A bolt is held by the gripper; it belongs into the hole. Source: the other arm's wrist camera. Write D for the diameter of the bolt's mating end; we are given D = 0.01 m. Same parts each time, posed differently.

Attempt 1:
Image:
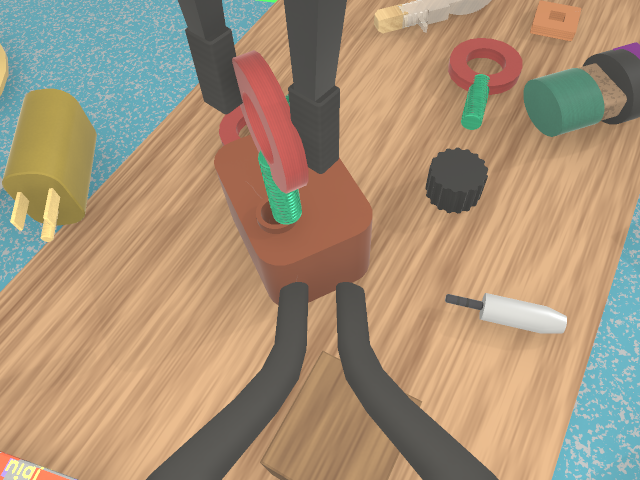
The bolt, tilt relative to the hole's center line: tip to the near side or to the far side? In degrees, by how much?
0°
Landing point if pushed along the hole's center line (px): [290, 227]

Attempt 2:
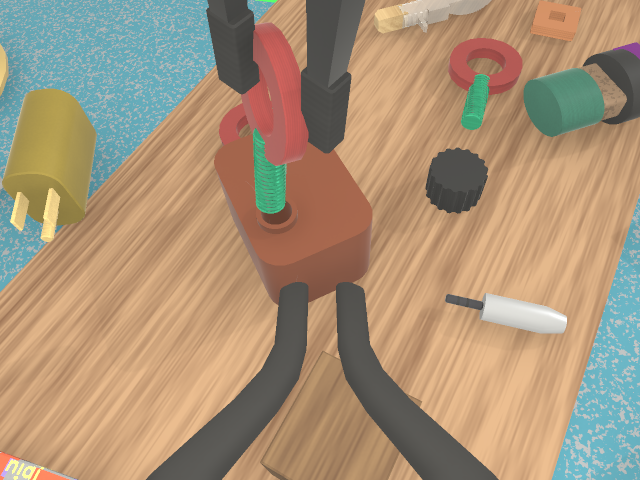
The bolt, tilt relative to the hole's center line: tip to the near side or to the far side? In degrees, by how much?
Near side, 6°
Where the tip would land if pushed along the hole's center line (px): [274, 222]

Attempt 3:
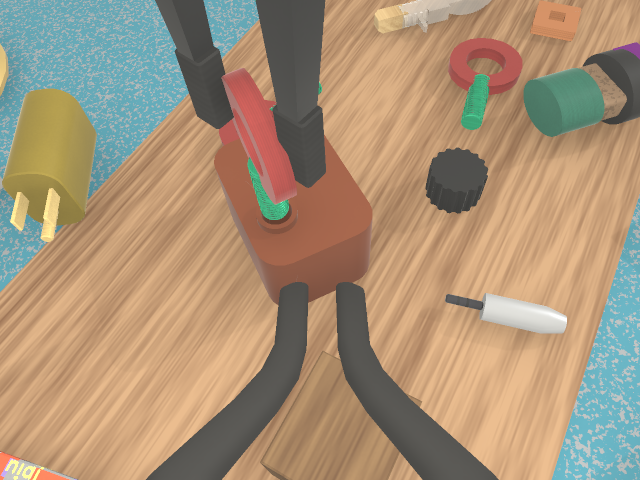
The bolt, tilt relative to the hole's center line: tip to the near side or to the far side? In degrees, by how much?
Far side, 8°
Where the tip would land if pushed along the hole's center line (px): [276, 215]

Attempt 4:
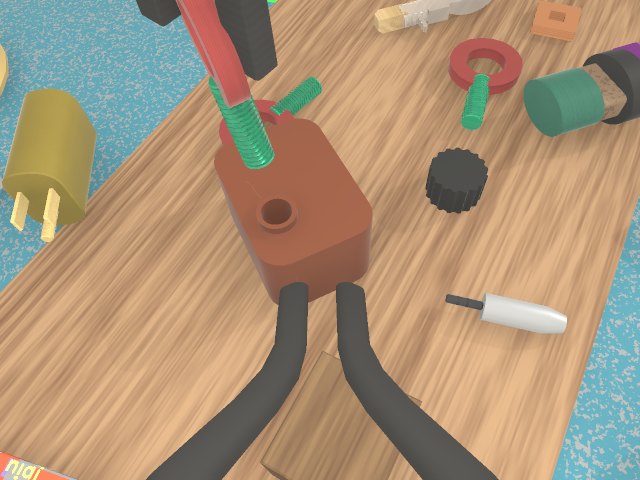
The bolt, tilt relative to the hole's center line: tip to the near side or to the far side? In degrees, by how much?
Near side, 11°
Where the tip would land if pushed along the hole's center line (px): [270, 208]

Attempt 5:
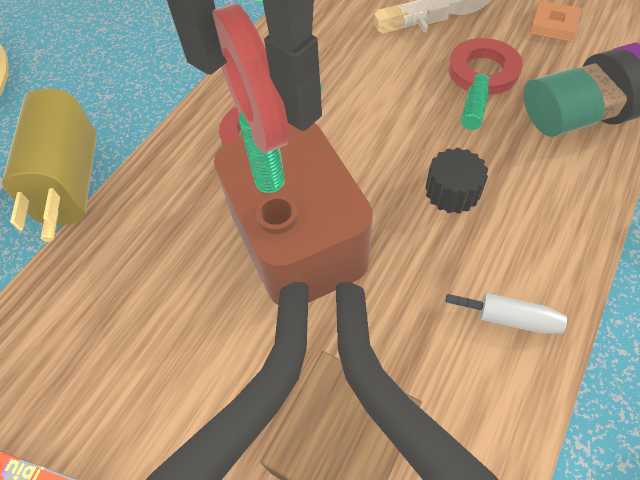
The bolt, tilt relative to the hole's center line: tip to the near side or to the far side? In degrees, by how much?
0°
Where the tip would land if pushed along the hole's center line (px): [276, 211]

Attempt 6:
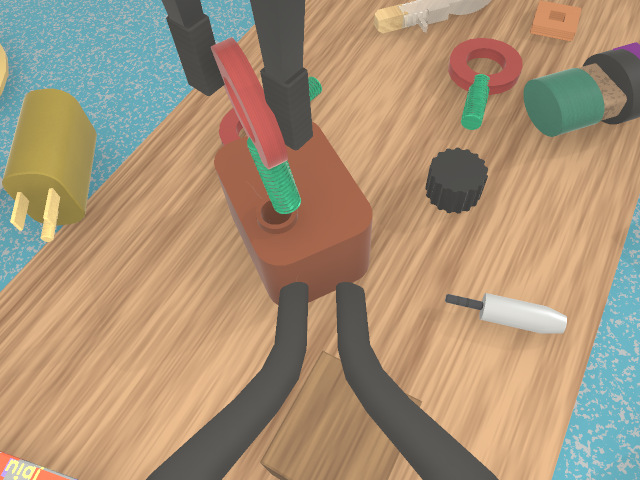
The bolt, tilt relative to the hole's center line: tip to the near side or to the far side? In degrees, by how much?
Near side, 9°
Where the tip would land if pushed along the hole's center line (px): [289, 213]

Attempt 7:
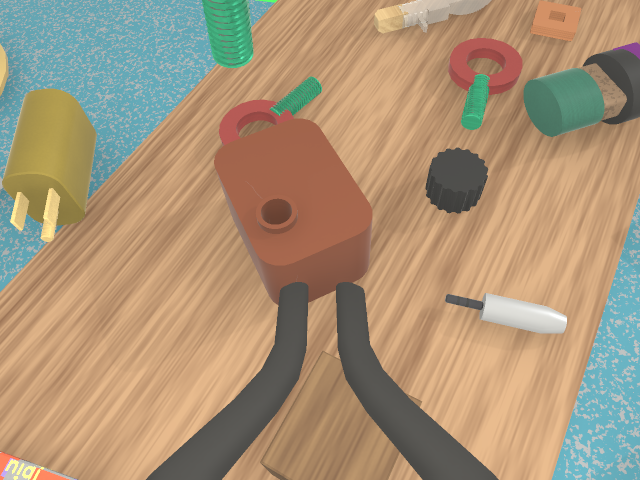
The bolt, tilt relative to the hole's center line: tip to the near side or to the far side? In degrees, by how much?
Far side, 4°
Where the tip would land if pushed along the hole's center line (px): [270, 216]

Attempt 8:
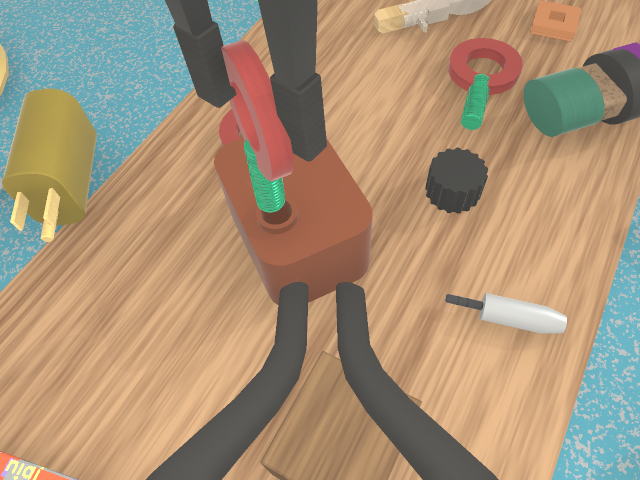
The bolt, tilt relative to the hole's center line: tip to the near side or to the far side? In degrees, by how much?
Far side, 2°
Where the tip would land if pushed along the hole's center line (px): [274, 215]
